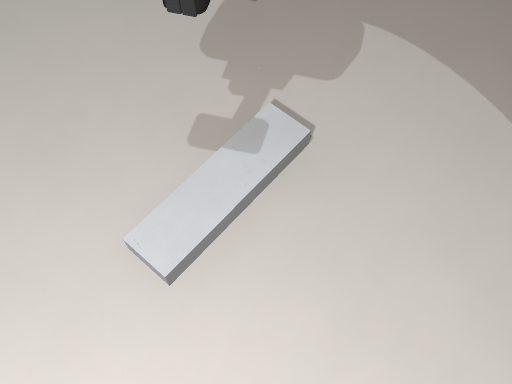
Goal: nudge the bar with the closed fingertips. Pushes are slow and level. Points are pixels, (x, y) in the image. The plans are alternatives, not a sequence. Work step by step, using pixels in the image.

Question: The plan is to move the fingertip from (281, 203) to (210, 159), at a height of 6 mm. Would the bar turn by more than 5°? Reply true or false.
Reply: Center of mass: (223, 187)
Looking along the push, its line passes 16 mm right of the center of mass.
Pushing on the right turns it counterclockwise.
Answer: true

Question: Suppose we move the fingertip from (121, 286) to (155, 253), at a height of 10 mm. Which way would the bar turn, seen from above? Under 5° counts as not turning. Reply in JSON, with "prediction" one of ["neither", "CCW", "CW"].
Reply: Center of mass: (223, 187)
The line of the push goes through the center of mass.
That leaves almost no lever to turn it.
Answer: {"prediction": "neither"}

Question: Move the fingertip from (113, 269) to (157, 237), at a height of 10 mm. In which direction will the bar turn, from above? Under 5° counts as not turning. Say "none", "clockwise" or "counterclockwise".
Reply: Center of mass: (223, 187)
Looking along the push, its line passes 1 mm right of the center of mass.
That leaves almost no lever to turn it.
Answer: none
